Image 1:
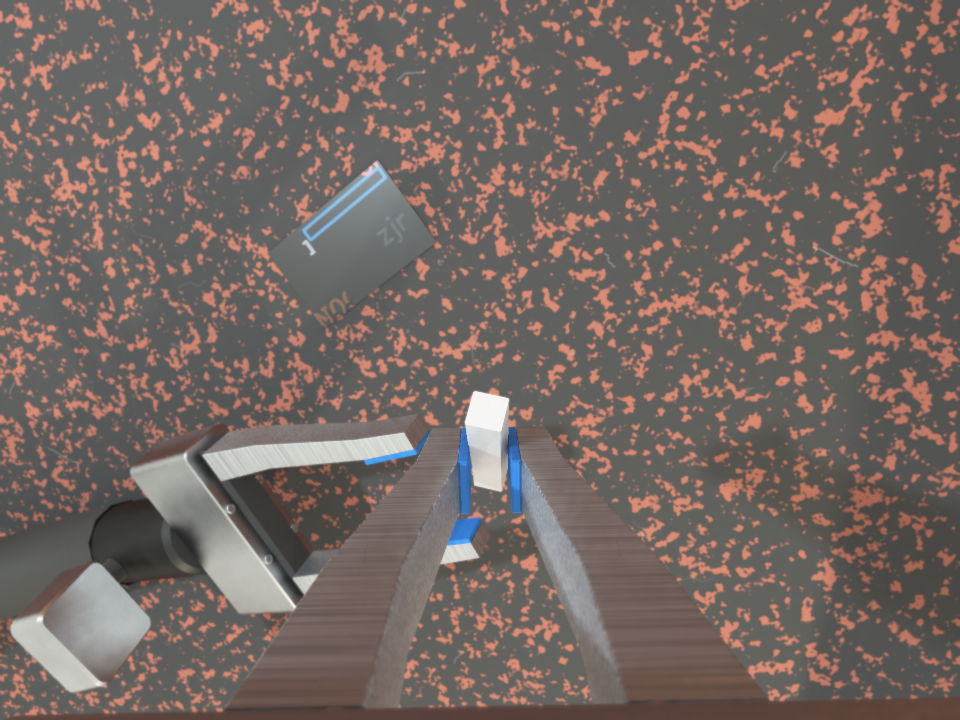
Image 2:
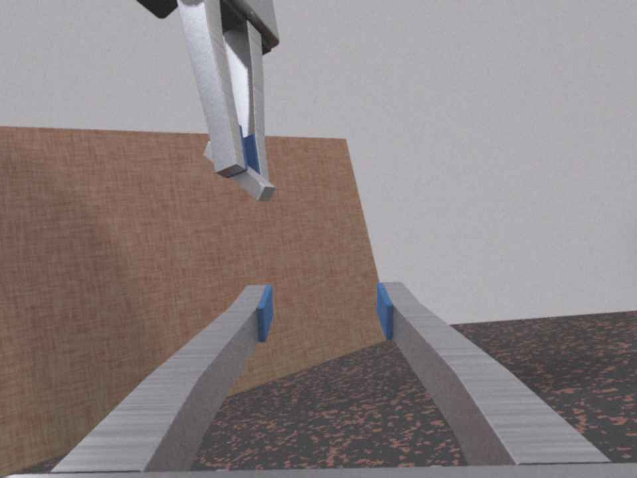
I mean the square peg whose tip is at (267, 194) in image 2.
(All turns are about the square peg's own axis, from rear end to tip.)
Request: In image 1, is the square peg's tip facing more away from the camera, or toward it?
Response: away
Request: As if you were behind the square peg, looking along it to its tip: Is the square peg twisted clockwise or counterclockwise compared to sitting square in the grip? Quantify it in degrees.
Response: 15° clockwise
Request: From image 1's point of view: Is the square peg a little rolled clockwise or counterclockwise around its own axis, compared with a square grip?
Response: clockwise
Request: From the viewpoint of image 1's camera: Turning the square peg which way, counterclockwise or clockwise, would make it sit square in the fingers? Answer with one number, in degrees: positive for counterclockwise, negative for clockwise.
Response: 15
